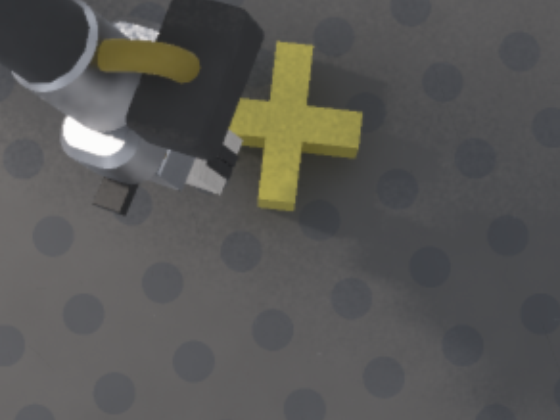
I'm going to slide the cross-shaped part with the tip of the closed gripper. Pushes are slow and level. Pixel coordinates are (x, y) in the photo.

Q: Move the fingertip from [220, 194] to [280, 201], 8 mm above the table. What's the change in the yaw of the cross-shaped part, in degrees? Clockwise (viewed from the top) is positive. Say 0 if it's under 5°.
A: -18
